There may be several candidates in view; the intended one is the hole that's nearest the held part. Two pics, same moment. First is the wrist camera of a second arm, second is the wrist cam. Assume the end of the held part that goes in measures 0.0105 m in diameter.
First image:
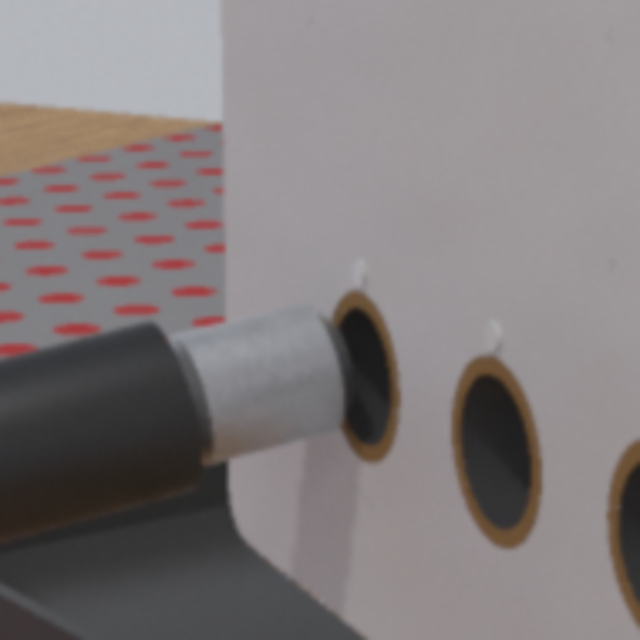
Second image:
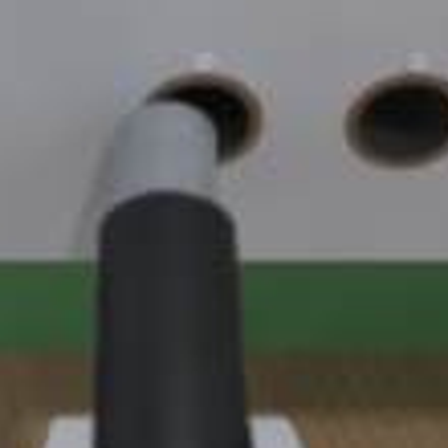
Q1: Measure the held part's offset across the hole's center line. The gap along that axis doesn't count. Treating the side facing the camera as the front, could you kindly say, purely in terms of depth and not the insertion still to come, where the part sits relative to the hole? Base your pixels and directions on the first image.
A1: Behind it

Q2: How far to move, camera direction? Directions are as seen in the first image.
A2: 3.6 mm toward the camera.

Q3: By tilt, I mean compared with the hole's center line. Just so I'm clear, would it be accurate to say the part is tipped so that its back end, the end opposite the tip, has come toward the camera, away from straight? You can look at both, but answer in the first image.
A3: No

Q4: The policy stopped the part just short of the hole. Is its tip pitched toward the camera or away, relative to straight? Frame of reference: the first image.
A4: Its tip is pitched toward the camera.

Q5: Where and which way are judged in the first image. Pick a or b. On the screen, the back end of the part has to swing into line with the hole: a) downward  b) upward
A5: b

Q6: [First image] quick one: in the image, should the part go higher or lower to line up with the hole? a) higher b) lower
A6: b
